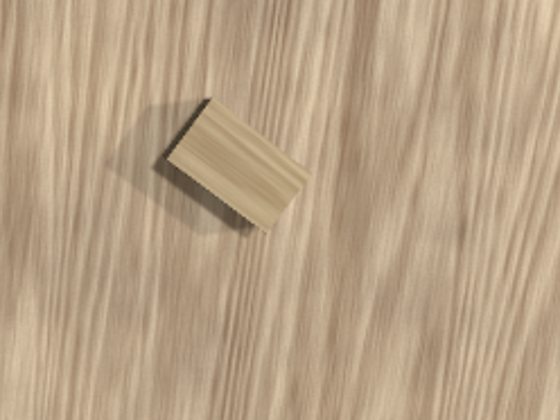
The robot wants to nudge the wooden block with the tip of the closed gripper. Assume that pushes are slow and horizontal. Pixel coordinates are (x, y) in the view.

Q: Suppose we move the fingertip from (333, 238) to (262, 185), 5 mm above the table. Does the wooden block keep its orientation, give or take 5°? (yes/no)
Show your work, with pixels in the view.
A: In the view, it goes mostly left.
The center of mass is at (235, 164).
The push's line passes through the center of mass.
Pushing left, through the center of mass, slides it with almost no turn.
Answer: yes
